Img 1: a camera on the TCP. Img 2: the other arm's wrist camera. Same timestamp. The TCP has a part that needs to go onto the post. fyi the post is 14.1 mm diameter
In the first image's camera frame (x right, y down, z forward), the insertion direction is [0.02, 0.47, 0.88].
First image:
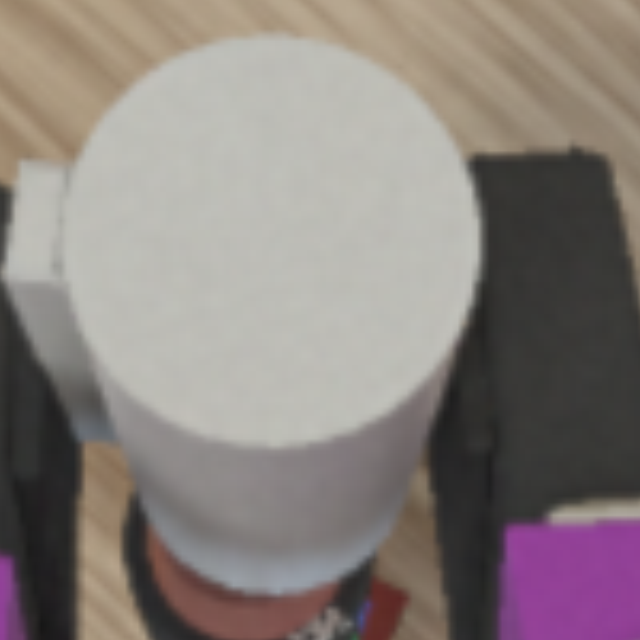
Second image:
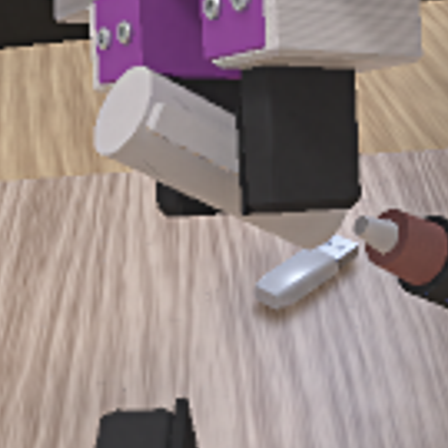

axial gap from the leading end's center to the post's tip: 9.5 mm

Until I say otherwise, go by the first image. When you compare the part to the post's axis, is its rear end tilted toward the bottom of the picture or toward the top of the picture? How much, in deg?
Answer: 2° down

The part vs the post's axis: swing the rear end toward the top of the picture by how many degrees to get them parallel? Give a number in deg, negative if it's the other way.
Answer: +2
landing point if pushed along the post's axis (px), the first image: (273,478)
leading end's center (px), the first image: (272,445)
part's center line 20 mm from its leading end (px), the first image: (271,376)
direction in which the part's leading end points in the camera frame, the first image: [0.02, 0.43, 0.90]
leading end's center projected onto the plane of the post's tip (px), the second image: (354,225)

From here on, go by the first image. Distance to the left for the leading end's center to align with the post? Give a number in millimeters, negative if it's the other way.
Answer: +1.8

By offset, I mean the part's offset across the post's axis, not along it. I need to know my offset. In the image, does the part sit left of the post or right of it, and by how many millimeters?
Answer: Right of it, 1.8 mm
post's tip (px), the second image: (360,225)
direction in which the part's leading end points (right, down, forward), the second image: [0.71, 0.35, 0.62]
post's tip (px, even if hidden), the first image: (244,481)
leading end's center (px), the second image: (321,210)
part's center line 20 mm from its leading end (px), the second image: (245,172)

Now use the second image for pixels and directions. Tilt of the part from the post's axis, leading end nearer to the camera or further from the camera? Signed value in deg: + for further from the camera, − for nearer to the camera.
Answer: -1
